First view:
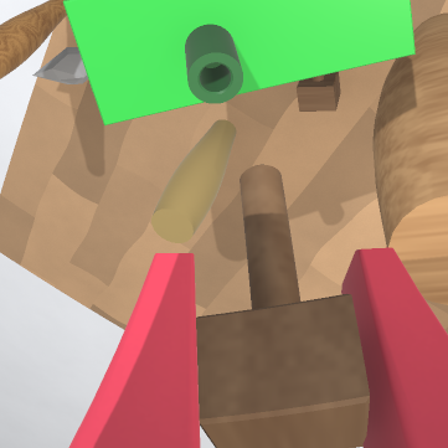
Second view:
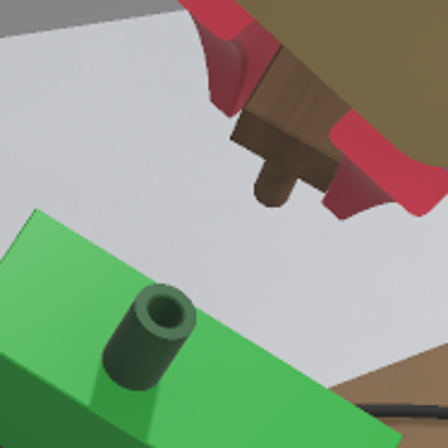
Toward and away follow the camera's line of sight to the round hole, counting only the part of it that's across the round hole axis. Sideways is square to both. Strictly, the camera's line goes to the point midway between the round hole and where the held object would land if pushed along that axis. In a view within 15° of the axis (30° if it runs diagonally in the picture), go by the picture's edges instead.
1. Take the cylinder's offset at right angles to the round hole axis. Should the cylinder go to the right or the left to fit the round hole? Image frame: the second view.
It should go to the left.

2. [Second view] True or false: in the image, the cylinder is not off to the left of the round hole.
True

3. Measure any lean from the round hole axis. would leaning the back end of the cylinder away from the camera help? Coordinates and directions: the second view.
yes

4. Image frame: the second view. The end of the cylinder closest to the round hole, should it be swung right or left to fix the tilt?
It should be swung left.
